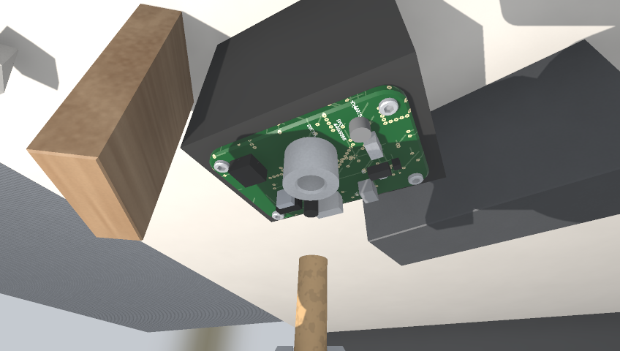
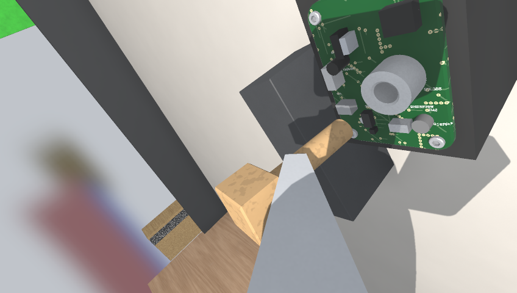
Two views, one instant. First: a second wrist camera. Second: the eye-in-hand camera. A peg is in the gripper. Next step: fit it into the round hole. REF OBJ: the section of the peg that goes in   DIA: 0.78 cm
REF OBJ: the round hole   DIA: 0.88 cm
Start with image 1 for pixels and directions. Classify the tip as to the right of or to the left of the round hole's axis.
right
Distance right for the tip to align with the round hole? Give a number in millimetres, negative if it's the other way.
-0.6
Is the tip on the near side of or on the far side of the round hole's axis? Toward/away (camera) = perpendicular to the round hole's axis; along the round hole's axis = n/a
far side
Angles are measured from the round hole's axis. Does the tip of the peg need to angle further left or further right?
Further left
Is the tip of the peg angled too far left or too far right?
Too far right
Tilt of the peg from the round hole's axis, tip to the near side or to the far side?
near side
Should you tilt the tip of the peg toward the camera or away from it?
away
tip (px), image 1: [313, 259]
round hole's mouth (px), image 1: [310, 185]
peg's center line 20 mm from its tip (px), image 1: [310, 341]
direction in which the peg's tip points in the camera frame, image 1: [0.04, -0.84, 0.55]
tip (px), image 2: [342, 129]
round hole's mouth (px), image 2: [384, 94]
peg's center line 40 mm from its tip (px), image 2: [251, 205]
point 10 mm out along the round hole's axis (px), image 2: [370, 109]
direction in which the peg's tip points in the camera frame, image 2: [0.75, -0.53, 0.40]
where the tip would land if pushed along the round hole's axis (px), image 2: [376, 92]
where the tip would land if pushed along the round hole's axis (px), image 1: [312, 190]
